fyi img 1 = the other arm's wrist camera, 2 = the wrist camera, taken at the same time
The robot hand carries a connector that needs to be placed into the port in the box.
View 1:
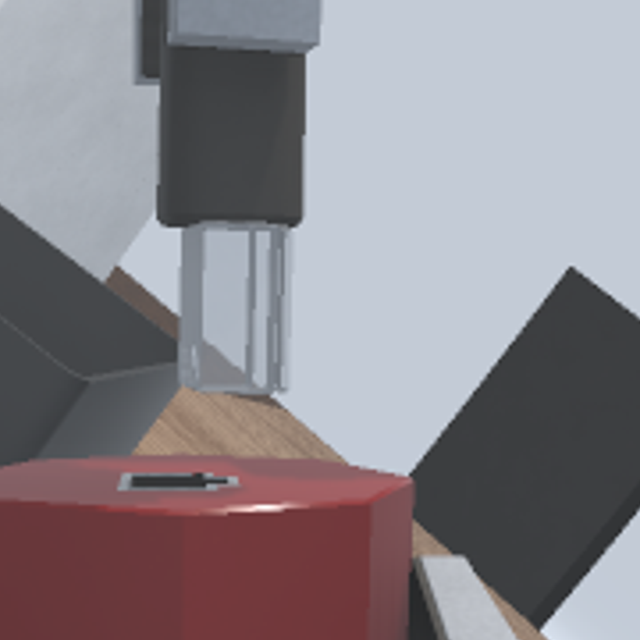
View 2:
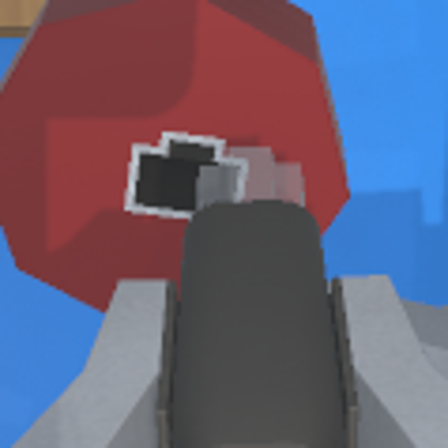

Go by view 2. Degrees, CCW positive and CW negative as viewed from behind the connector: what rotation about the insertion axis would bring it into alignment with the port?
-10°
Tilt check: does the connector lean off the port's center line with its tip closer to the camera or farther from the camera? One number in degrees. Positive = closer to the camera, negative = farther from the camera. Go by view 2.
-1
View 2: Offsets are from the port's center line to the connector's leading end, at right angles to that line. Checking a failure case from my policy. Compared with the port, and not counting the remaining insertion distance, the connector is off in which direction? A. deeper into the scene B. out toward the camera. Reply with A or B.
B
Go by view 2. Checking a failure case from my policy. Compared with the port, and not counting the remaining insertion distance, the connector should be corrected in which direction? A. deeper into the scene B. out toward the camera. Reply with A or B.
A
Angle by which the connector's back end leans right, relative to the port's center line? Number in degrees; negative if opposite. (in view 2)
1
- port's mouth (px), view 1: [168, 481]
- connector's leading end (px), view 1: [224, 389]
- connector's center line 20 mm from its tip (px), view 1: [229, 171]
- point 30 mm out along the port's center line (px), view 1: [167, 172]
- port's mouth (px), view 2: [186, 185]
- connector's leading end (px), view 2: [250, 190]
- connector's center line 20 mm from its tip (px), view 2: [253, 273]
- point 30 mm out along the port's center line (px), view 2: [173, 314]
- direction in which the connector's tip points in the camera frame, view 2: [0.01, -0.41, 0.91]
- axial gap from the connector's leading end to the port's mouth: 9.3 mm
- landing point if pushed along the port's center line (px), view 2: [250, 155]
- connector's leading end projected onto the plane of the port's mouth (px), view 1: [223, 490]
